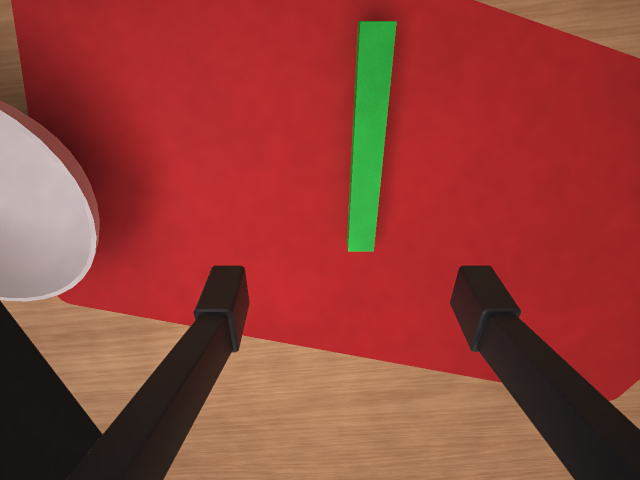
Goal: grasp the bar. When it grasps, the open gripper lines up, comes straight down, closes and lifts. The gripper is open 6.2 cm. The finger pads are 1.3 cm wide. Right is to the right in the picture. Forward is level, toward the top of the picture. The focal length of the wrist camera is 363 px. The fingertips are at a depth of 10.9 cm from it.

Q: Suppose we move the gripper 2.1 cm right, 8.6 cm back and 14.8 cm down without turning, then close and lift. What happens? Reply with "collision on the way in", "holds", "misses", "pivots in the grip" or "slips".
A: holds

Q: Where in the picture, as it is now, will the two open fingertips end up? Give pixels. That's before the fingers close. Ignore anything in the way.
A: (318, 248) and (398, 248)

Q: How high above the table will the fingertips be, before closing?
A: 0.7 cm
